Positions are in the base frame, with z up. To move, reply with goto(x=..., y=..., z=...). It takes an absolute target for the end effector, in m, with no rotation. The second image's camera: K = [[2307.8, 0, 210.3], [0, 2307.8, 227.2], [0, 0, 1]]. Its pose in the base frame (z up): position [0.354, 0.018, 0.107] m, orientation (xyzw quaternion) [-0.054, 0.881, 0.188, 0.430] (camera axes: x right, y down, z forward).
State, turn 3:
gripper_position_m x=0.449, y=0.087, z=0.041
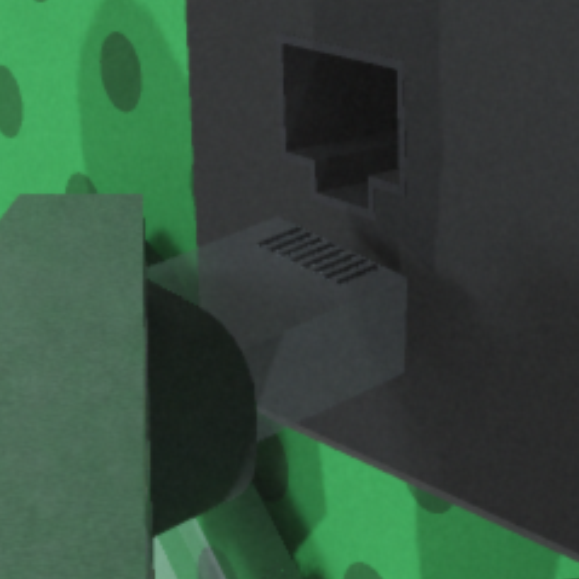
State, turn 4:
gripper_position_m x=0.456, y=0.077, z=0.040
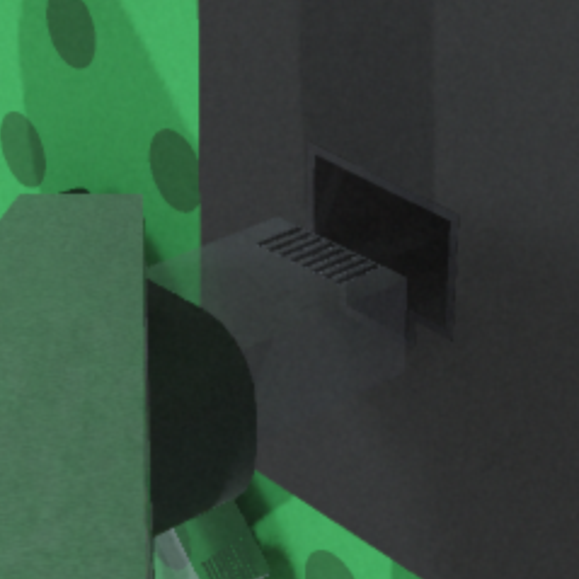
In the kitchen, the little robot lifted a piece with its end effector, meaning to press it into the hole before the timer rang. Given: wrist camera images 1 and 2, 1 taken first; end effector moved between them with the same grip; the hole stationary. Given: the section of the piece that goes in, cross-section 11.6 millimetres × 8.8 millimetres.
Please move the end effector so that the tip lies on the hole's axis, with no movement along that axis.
goto(x=0.455, y=0.074, z=0.040)

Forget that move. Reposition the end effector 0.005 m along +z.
goto(x=0.456, y=0.077, z=0.045)
